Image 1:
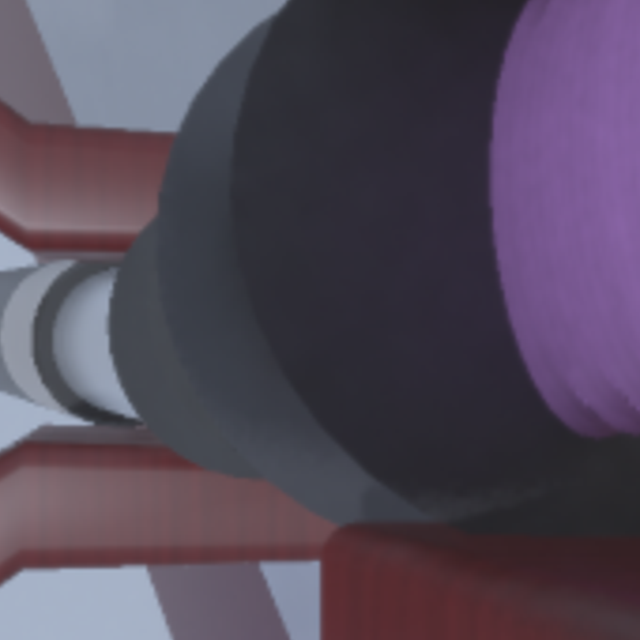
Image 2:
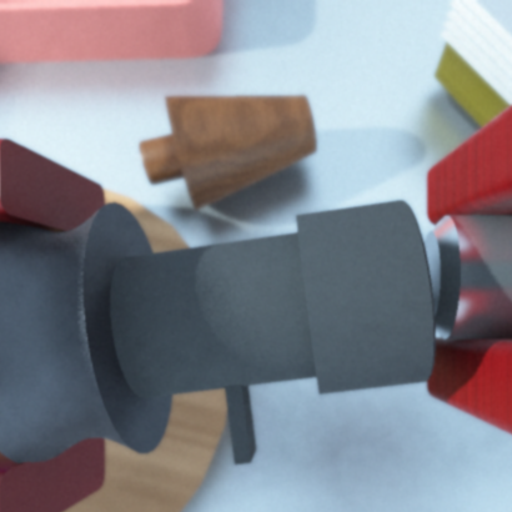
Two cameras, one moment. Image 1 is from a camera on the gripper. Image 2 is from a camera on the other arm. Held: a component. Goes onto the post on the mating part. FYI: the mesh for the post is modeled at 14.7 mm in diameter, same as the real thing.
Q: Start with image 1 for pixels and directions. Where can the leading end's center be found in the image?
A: (255, 329)

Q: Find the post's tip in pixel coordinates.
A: (265, 352)

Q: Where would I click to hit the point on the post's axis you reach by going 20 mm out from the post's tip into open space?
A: (367, 360)

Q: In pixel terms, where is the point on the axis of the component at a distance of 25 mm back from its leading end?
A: (388, 277)

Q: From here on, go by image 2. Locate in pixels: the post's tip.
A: (429, 277)

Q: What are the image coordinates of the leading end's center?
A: (412, 291)

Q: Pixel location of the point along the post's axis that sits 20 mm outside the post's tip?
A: (264, 279)

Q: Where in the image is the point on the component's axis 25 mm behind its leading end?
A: (205, 318)

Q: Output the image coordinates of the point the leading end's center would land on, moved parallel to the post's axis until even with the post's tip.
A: (432, 291)

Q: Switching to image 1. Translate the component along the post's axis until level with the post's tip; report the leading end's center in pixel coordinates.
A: (246, 328)

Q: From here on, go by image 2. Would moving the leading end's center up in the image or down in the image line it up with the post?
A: up

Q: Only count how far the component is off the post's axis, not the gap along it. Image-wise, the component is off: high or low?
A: Low

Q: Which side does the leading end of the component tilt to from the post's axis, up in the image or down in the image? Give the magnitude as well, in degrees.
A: 7° up

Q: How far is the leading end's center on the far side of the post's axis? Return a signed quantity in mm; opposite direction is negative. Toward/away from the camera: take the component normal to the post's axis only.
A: -1.6

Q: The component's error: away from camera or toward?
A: Toward the camera.
